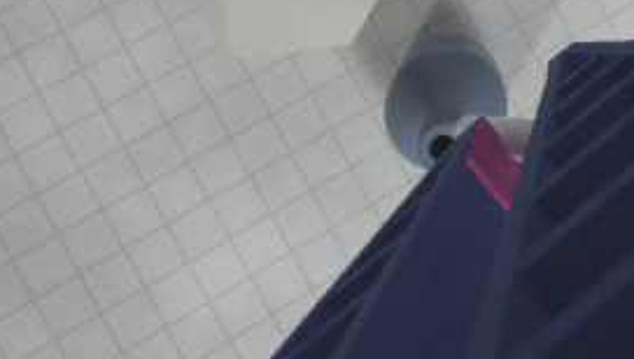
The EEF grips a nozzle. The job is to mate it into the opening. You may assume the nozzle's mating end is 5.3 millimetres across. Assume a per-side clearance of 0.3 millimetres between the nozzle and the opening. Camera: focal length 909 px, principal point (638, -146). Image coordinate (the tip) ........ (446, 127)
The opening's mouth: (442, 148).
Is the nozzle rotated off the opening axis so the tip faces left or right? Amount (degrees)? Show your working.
Tip at (446, 127)
50 mm back along its center line: (501, 136)
If it were straight, that would be at (441, 189)
The difference has a component of 59.7 px right
At about 6.45 px/mm, that's 59.7 / 6.45 = 9.3 mm
Its rear end leans asin(9.3 / 50) = 11° that way, so its tip points left
Answer: Left, 11 deg

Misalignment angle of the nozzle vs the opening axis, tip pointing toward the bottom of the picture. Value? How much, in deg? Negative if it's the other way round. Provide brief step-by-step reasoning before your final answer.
Tip at (446, 127)
50 mm back along its center line: (501, 136)
If it were straight, that would be at (441, 189)
The difference has a component of 48.5 px toward the top of the picture
At about 6.53 px/mm, that's 48.5 / 6.53 = 7.4 mm
Its rear end leans asin(7.4 / 50) = 9° that way, so its tip points toward the bottom of the picture
Answer: 9

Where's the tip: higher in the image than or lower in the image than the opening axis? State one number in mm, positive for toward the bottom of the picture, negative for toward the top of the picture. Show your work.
Tip at (446, 127), opening at (442, 148)
Gap along the axis ≈ 6.2 mm
Pushed straight in, it lands at (446, 122)
Its miss has a component of 26.3 px toward the top of the picture
Scale that way ≈ 4.76 px/mm
Offset = 26.3 / 4.76 = 5.5 mm
Answer: -5.5

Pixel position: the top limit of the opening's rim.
(443, 134)

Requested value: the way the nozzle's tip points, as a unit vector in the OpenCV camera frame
[-0.37, 0.24, 0.90]

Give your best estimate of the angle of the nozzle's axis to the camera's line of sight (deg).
10 deg

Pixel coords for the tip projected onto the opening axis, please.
(442, 155)

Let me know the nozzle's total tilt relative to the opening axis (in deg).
14 deg
